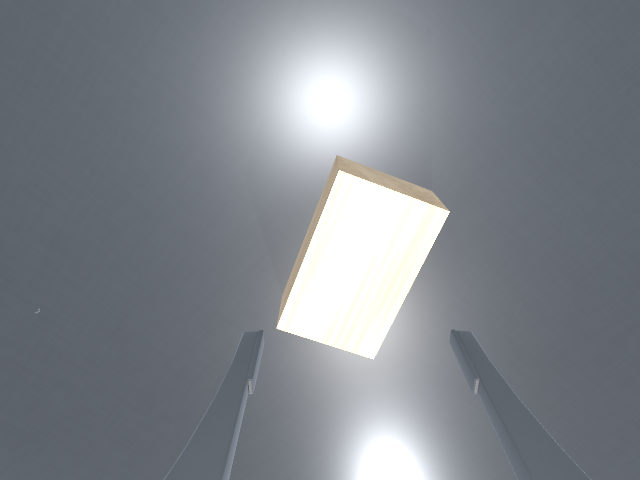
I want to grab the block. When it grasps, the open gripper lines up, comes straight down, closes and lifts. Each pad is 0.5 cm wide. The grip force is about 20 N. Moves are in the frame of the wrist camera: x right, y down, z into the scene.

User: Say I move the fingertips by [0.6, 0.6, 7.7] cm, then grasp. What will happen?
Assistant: It slips out as the fingers close.
